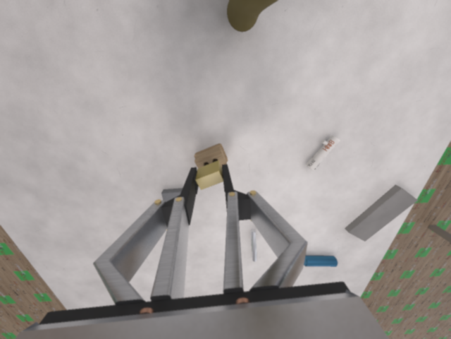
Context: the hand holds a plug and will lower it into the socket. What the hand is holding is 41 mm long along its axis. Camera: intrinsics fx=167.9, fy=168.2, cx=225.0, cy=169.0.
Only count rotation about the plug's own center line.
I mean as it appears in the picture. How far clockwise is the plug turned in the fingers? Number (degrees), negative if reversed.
-17

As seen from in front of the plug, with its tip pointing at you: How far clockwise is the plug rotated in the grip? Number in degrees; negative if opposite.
17

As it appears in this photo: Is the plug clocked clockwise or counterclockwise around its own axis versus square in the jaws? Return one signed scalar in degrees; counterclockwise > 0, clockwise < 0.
17

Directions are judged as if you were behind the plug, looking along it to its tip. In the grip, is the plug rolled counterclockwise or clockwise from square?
counterclockwise
